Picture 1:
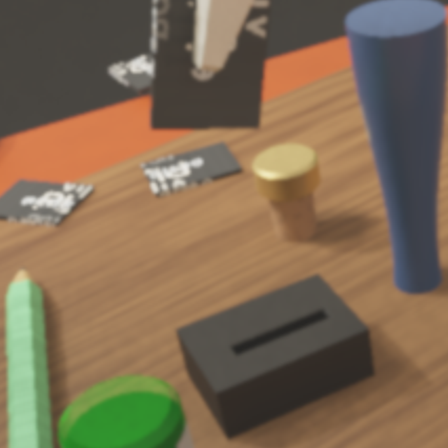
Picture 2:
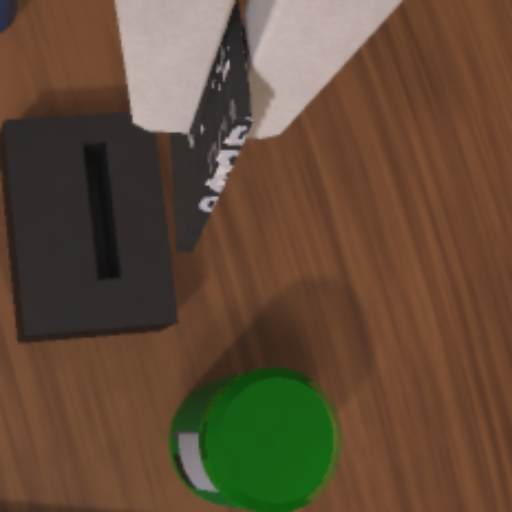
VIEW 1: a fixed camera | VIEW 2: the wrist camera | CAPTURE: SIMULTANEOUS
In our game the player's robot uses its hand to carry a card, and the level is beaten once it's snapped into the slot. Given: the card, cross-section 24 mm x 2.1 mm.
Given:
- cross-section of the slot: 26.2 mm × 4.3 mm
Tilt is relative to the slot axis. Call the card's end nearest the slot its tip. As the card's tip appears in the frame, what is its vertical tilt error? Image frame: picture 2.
Tip tilted down
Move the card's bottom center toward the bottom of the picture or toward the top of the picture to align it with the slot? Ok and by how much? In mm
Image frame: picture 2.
Up, 8 mm
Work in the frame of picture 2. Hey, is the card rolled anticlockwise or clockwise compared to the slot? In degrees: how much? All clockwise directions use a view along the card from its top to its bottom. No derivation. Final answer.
Clockwise, 7.6 deg
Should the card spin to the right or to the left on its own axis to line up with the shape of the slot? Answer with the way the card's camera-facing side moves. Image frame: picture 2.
Right
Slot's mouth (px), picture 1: (280, 330)
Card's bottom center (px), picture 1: (205, 128)
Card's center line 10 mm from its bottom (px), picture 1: (208, 84)
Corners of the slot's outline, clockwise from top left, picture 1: (230, 345), (322, 308), (330, 316), (236, 354)
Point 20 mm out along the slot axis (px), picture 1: (269, 267)
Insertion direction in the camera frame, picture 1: [0.10, 0.83, 0.56]
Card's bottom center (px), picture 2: (179, 172)
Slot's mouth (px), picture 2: (102, 209)
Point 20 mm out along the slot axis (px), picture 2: (121, 184)
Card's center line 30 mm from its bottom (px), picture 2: (229, 38)
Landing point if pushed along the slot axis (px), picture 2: (104, 252)
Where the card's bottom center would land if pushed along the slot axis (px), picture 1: (250, 342)
